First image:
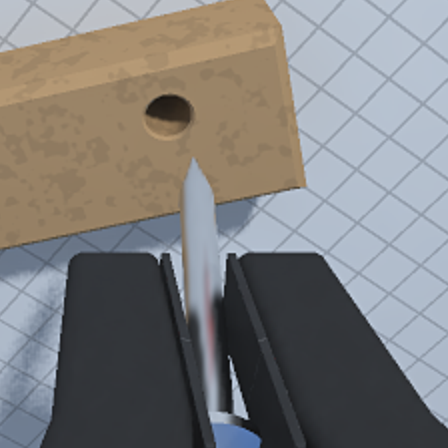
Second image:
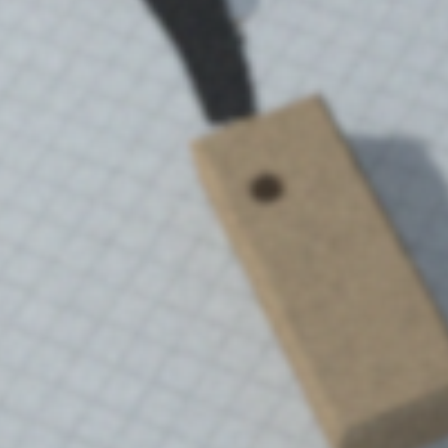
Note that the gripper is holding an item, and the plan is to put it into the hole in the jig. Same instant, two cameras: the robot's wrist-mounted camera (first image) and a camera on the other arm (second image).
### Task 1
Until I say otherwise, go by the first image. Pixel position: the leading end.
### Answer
(193, 159)
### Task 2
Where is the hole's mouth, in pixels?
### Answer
(168, 117)
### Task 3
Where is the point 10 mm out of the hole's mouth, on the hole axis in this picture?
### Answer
(178, 152)
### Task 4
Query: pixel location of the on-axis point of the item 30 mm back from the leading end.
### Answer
(209, 371)
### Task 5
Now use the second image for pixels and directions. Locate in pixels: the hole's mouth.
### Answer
(268, 187)
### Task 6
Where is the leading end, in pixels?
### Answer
(225, 127)
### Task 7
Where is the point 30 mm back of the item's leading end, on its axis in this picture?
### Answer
(231, 27)
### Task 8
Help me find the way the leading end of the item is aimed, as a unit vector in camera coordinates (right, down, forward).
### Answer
[-0.19, 0.47, 0.86]
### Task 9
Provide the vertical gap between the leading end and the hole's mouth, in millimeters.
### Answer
20 mm
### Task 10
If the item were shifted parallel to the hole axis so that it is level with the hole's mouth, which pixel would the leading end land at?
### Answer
(241, 191)
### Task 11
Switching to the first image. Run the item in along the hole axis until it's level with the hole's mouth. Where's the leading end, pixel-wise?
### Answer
(171, 86)
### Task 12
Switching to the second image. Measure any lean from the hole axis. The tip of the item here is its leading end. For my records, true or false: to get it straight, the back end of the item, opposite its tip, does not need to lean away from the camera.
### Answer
False
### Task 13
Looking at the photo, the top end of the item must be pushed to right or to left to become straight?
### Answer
left
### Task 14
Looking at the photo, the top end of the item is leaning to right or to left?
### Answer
right
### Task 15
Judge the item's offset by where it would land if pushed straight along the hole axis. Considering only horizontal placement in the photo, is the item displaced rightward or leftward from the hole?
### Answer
It's displaced leftward.
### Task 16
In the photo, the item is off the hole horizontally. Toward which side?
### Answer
The left side
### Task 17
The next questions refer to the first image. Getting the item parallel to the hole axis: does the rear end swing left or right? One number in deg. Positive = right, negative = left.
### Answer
9
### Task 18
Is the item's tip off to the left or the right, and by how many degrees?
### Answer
The right, 9°
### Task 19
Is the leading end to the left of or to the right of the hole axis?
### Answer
Right
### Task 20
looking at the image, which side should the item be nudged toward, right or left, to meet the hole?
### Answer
left
